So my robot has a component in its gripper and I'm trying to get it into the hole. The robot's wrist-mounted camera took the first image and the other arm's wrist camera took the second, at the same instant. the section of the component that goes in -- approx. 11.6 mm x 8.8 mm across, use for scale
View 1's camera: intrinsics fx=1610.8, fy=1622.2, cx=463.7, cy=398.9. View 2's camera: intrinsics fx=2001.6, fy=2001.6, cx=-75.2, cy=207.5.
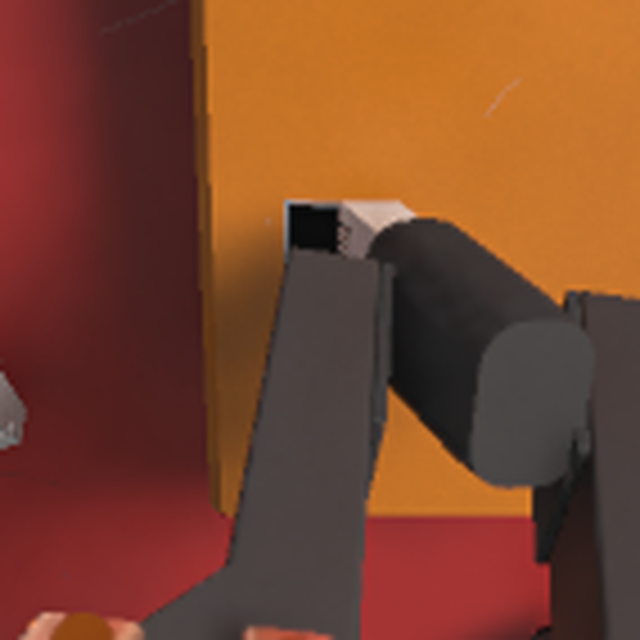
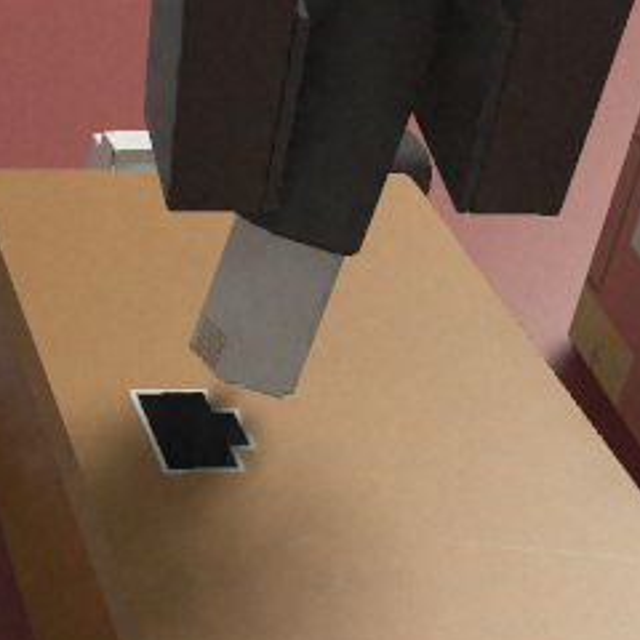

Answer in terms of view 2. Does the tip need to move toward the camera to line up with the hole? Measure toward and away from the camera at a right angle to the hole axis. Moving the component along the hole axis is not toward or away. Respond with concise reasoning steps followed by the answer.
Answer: View 2: tip at [233, 373], hole at [186, 429]
View 1: tip at [365, 252], hole at [319, 249]
Let g be the gap along the axis, d the offset away from view 2's camera, and s the offset to the right in view 2
s ≈ 3.3 mm
In view 2 it looks 6.3 mm out along the axis: 0.82 g + 0.58 d - 0.01 s = 6.3
In view 1 it looks 0.4 mm out along the axis: 0.59 g - 0.72 d + 0.35 s = 0.4
Solving: g = 4.4 mm, d = 4.7 mm
Answer: yes
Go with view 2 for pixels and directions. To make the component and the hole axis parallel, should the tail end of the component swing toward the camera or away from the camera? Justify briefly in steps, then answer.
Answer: If it were straight, the component would be seen about 56° from end-on
It's seen about 80° from end-on
Its tail end leans 80 - 56 = 24° away from the camera, so its tip points toward the camera
Answer: toward
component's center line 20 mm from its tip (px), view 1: [430, 312]
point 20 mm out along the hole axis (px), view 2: [223, 255]
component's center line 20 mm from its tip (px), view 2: [304, 181]
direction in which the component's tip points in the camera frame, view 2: [-0.32, 0.94, 0.14]
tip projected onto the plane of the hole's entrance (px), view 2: [225, 410]
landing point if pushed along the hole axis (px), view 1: [363, 228]
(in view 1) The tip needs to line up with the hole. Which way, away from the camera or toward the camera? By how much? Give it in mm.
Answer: 2.7 mm away
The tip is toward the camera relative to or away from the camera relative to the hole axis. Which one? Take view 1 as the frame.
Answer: toward
